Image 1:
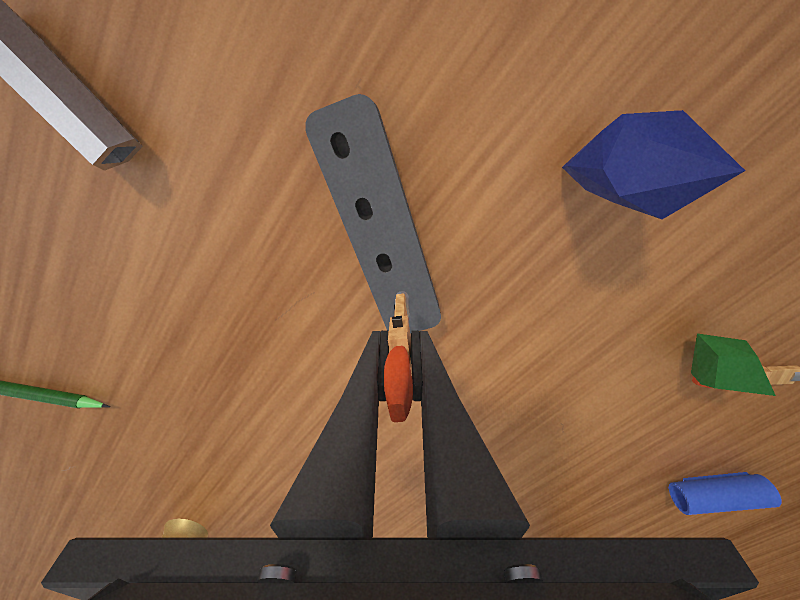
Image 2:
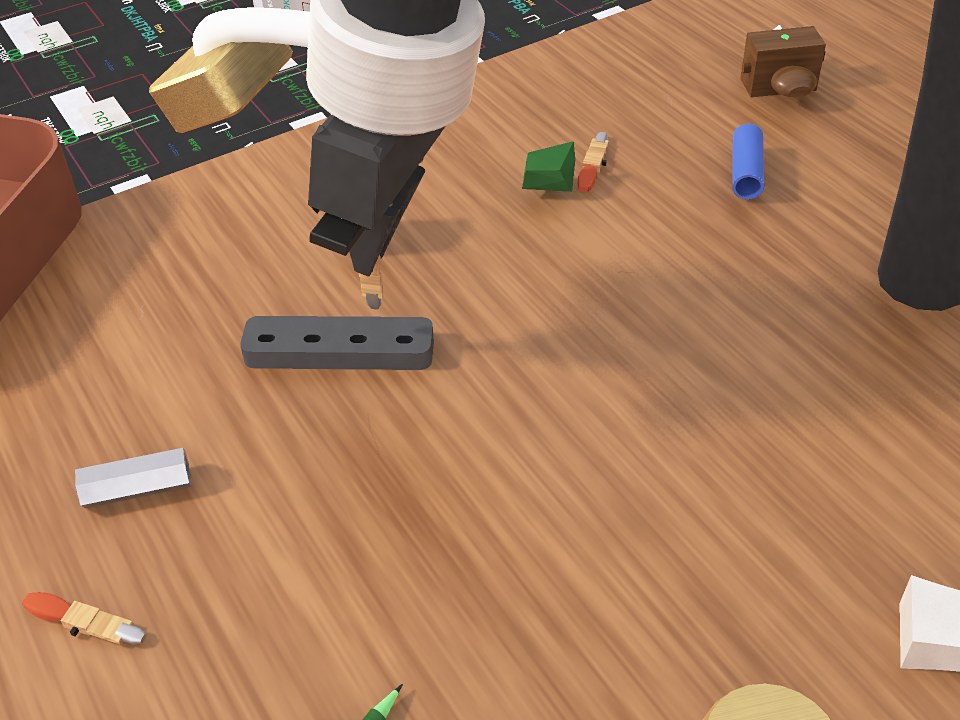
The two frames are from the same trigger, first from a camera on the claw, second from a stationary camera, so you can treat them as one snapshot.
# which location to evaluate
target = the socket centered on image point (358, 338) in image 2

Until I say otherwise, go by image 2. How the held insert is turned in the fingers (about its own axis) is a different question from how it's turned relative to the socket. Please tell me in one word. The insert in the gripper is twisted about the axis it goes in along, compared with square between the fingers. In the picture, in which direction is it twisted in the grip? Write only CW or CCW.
CCW

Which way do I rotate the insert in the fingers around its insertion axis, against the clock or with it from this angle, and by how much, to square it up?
With the clock, 8°

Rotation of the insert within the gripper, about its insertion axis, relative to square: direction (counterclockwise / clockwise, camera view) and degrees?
counterclockwise, 8°

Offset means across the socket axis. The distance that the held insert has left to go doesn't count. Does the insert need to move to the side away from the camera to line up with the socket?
No

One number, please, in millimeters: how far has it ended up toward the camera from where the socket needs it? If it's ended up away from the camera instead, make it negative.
-3.5 mm

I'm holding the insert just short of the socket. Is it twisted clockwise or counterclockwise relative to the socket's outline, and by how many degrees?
Clockwise, 10 degrees.

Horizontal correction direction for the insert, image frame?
left

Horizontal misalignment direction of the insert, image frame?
right

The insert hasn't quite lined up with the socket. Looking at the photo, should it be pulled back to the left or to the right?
It should be pulled back to the left.
